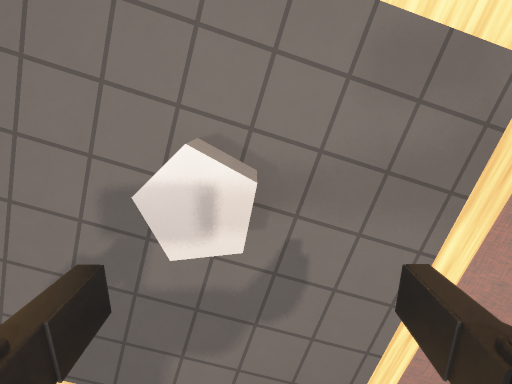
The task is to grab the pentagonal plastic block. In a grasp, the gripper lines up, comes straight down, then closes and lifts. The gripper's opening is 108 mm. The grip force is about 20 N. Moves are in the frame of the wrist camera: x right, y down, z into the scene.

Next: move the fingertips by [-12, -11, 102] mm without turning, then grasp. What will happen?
It's held firmly, and lifts cleanly.

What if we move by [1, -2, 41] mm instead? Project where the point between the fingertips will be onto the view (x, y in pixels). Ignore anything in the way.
[256, 258]

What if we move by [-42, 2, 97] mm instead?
[196, 244]
